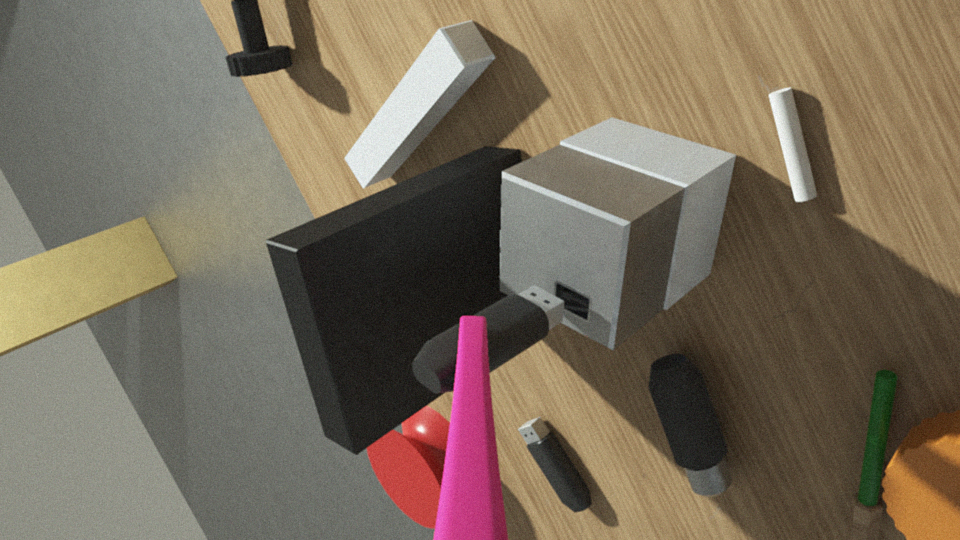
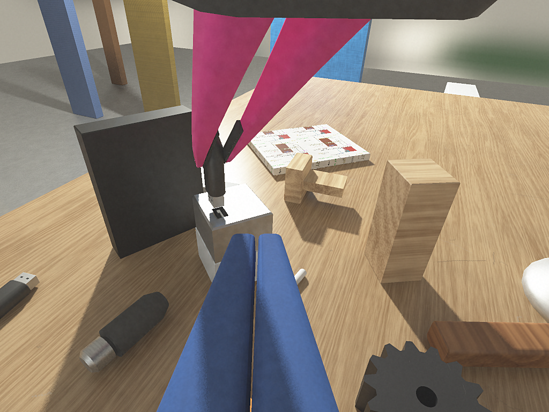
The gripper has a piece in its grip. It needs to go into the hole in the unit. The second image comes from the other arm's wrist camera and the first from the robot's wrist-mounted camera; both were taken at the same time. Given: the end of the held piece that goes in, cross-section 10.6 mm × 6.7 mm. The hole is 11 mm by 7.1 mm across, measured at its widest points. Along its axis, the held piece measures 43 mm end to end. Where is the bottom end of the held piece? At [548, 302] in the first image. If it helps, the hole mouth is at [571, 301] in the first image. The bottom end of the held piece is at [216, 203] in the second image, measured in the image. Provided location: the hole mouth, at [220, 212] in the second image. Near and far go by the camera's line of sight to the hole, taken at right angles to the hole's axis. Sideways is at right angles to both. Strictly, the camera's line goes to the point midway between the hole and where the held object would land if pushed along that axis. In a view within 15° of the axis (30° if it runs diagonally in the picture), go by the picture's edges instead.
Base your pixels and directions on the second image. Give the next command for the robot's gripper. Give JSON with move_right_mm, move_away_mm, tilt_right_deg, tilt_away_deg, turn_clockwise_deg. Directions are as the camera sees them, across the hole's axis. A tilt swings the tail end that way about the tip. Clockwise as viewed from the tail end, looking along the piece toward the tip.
{"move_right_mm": 1.8, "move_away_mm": -4.1, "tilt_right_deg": 0, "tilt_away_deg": -3, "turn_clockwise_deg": 0}
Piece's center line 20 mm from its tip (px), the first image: [496, 334]
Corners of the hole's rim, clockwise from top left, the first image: [556, 282], [589, 298], [587, 320], [554, 303]
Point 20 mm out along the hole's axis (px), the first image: [523, 335]
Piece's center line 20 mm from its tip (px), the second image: [214, 173]
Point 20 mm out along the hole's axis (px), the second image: [218, 183]
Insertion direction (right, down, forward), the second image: [-0.03, 0.83, 0.56]
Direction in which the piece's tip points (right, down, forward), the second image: [-0.02, 0.86, 0.52]
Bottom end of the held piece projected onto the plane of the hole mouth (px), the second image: [216, 208]
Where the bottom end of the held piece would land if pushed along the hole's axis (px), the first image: [558, 296]
